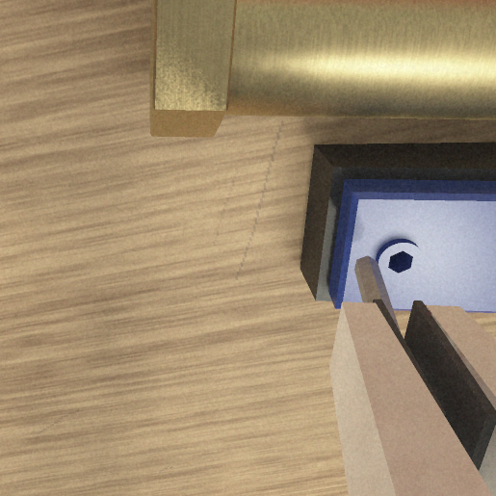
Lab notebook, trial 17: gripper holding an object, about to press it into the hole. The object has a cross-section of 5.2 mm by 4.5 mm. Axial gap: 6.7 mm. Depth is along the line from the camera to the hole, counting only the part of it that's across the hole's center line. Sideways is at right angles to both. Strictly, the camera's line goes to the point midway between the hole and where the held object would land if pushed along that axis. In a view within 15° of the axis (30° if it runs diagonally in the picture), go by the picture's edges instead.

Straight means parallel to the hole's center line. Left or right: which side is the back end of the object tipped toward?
Left
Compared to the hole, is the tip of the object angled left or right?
Right.
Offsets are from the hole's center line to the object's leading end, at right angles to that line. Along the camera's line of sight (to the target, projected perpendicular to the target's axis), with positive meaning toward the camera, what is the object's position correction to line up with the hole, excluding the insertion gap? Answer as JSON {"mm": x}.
{"mm": -7.7}
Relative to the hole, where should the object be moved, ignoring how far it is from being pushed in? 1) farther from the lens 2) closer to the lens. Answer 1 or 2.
1
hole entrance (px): (400, 262)
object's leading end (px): (365, 265)
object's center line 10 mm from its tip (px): (372, 287)
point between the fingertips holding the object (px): (389, 332)
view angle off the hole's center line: 32.8°
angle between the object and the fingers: 7.5°
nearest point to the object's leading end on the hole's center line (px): (409, 276)
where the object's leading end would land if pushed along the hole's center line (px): (358, 251)
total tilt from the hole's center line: 6.2°
